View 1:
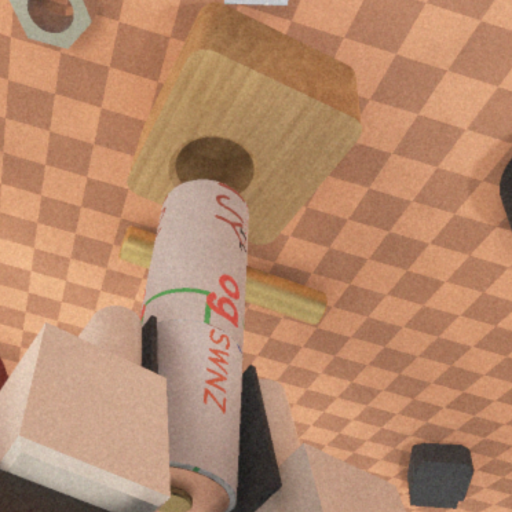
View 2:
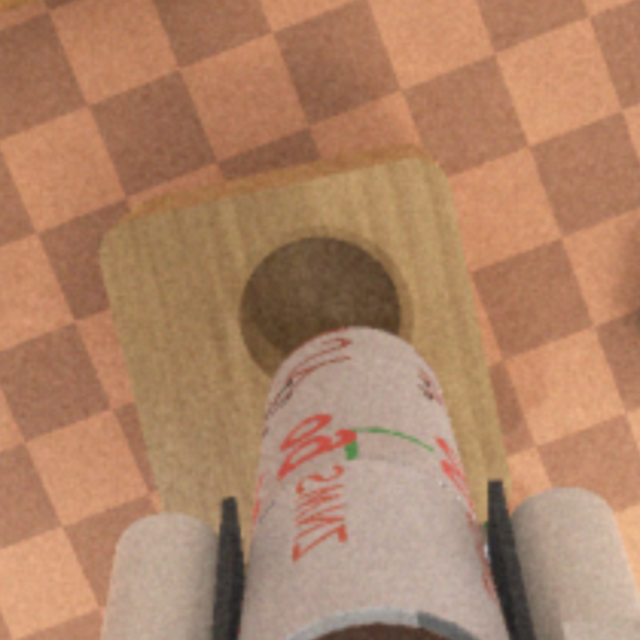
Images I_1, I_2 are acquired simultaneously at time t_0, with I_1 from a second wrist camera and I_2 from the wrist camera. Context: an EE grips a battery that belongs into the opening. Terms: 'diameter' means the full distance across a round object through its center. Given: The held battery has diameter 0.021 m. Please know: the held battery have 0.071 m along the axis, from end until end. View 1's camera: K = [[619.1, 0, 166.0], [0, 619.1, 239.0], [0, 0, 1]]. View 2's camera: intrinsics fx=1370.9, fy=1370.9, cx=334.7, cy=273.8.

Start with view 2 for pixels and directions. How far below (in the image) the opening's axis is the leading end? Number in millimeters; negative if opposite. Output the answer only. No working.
+6
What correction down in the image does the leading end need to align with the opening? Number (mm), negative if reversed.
-6
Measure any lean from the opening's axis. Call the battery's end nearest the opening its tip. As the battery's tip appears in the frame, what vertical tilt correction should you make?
Tip tilted down
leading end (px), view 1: [205, 213]
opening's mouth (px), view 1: [213, 173]
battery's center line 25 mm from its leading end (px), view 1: [195, 289]
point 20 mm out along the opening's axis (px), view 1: [206, 222]
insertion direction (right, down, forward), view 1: [0.15, -0.71, 0.69]
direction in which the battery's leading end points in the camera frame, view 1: [0.13, -0.67, 0.73]
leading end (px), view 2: [354, 411]
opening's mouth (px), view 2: [319, 319]
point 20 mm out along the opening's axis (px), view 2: [318, 353]
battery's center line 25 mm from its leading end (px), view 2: [361, 494]
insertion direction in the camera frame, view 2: [0.00, -0.18, 0.98]
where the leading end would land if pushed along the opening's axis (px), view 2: [351, 361]
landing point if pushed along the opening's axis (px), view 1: [215, 151]
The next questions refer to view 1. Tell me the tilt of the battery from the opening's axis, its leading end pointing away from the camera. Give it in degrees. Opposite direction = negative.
+3
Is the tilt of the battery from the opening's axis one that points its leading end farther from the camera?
yes
